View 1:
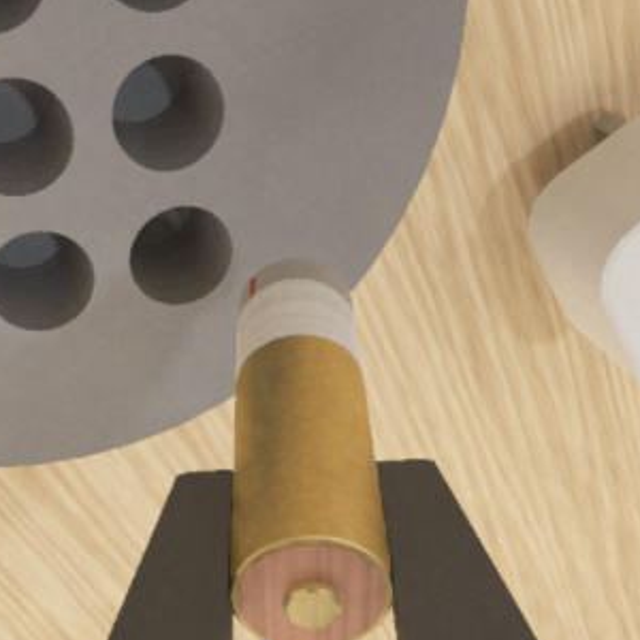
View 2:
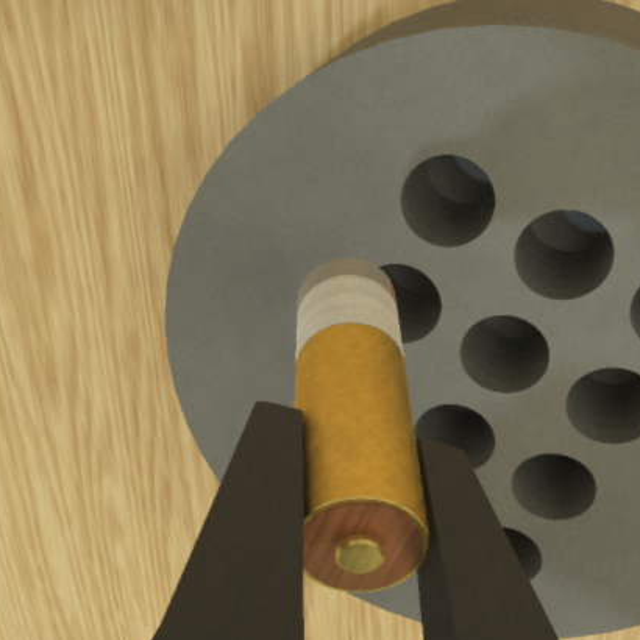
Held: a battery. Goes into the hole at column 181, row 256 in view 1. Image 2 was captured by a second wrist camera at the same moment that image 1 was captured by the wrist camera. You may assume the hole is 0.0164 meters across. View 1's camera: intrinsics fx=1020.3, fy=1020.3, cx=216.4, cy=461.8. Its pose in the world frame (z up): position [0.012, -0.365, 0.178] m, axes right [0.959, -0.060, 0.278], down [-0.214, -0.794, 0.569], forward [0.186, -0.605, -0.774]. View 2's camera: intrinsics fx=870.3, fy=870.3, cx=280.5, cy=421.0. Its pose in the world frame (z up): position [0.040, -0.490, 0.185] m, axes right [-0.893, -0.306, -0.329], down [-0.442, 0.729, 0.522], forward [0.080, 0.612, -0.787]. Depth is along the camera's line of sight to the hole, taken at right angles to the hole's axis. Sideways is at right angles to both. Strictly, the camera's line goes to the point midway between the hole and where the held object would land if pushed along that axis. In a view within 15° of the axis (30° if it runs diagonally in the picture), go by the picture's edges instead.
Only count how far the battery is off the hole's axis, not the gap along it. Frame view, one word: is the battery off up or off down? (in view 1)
up

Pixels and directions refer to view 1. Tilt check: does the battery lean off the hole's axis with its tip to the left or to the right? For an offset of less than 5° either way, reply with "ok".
right

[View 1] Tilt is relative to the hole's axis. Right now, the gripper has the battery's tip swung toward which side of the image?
Right

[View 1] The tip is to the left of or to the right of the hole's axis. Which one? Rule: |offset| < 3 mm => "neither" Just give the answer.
right

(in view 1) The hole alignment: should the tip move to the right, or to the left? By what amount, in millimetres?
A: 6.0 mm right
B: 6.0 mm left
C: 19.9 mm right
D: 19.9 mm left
B

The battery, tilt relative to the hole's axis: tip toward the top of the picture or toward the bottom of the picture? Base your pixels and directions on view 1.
up
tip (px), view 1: (295, 308)
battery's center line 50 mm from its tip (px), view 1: (311, 599)
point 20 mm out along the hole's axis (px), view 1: (217, 316)
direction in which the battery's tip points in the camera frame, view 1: [0.03, -0.62, 0.78]
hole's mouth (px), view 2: (447, 202)
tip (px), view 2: (346, 300)
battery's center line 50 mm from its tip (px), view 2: (359, 549)
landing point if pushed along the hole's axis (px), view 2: (397, 221)
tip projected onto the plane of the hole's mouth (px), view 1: (219, 206)
